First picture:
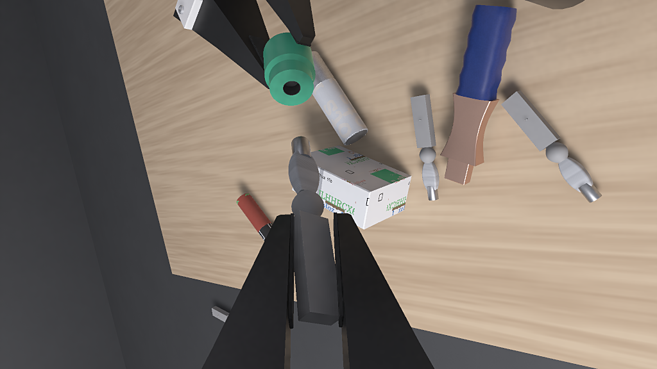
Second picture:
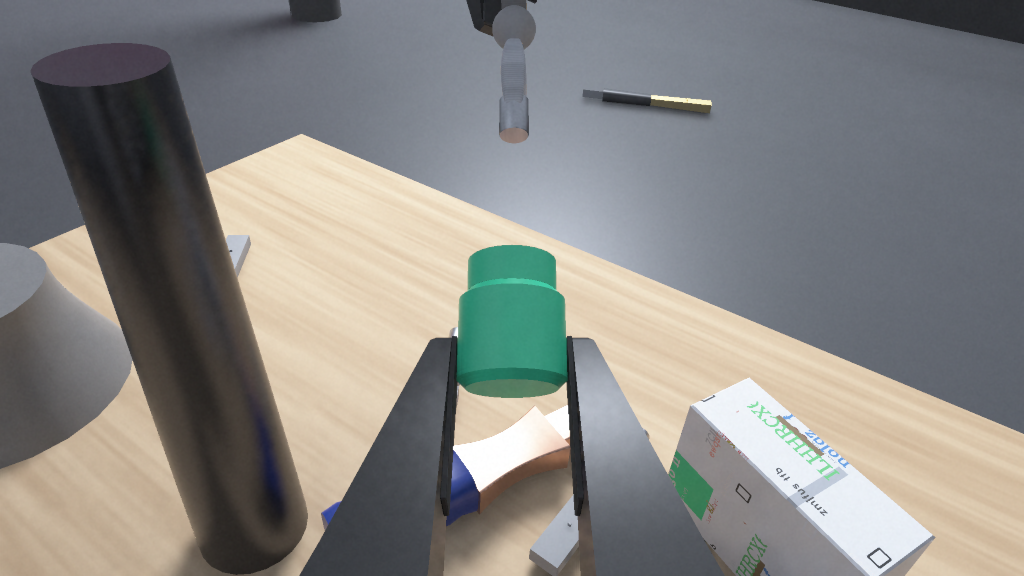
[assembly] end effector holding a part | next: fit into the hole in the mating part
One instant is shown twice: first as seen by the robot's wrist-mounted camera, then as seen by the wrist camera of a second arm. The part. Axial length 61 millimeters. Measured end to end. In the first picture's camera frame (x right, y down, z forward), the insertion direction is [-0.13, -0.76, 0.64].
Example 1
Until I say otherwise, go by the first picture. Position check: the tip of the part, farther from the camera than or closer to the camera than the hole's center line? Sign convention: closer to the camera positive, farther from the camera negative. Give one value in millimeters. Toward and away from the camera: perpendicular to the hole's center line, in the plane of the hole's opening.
-0.9
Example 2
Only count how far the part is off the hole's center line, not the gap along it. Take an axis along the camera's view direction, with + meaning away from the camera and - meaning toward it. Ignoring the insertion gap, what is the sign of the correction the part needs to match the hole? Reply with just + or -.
-
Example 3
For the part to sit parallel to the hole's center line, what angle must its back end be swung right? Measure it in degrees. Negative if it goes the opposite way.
0
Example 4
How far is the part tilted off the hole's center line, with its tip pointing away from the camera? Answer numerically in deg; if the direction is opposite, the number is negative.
0
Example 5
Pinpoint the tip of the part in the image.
(300, 142)
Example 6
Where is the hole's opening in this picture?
(291, 88)
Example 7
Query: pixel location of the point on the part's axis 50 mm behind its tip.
(316, 277)
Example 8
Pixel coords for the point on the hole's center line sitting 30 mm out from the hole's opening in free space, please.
(298, 144)
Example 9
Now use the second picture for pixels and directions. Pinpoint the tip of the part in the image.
(513, 135)
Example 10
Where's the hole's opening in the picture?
(512, 262)
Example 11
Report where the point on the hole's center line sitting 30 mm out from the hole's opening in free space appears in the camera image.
(512, 126)
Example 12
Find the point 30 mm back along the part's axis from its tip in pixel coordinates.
(514, 17)
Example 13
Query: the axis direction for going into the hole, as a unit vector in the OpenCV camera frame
[0.00, 0.94, -0.34]
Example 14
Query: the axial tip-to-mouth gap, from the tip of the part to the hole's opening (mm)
28.4 mm
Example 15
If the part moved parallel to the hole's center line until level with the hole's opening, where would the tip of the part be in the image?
(514, 264)
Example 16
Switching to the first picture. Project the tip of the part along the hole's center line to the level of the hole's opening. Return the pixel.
(293, 90)
